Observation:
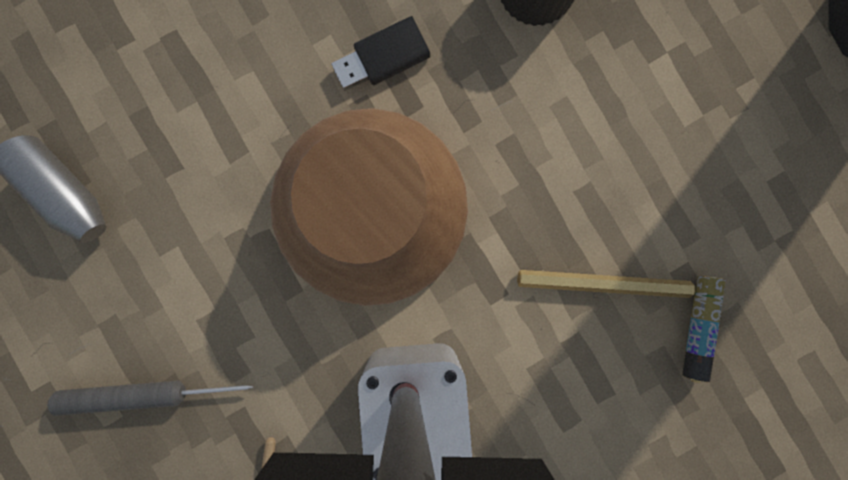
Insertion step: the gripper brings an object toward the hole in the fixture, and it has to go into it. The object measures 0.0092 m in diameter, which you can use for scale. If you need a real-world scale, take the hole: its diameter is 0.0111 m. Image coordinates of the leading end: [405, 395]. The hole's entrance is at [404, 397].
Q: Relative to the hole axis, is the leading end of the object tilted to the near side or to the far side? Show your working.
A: Leading end at [405, 395]
50 mm back along its center line: [406, 421]
If it were straight, that would be at [403, 453]
The difference has a component of 31.4 px to the near side
At about 3.87 px/mm, that's 31.4 / 3.87 = 8.1 mm
Its rear end leans asin(8.1 / 50) = 9° that way, so its leading end points to the far side
So: far side

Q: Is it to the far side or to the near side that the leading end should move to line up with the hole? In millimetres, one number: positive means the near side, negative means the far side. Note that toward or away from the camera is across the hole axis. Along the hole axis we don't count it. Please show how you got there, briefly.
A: Leading end at [405, 395], hole at [404, 397]
Gap along the axis ≈ 0.7 mm
Pushed straight in, it lands at [406, 395]
Its miss has a component of 2.1 px to the near side
Scale that way ≈ 2.76 px/mm
Offset = 2.1 / 2.76 = 0.8 mm
So: -0.8
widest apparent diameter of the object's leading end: 21 px
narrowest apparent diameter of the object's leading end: 20 px
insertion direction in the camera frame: [-0.01, 0.01, 1.00]
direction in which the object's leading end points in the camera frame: [-0.02, 0.18, 0.98]
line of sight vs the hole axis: 17°
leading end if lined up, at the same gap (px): [404, 397]
